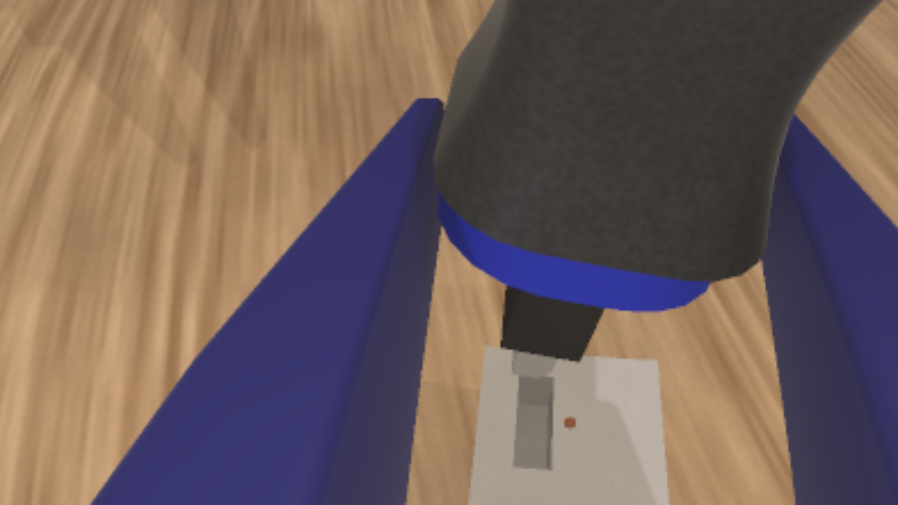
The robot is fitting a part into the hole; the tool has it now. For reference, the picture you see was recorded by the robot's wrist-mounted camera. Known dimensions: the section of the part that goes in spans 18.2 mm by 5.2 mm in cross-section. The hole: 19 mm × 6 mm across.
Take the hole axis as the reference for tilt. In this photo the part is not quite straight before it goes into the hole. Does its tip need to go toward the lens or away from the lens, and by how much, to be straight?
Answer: Away from the lens, 3.6°
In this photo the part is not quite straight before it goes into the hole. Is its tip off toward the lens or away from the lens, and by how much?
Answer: Toward the lens, 3.6°
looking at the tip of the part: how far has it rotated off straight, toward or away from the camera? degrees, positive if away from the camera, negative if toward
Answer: -3.6°
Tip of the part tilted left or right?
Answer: Left
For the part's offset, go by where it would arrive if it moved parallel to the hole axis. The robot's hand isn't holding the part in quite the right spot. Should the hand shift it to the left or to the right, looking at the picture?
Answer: It should shift it to the right.
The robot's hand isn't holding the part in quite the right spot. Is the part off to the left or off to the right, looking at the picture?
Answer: It's off to the left.
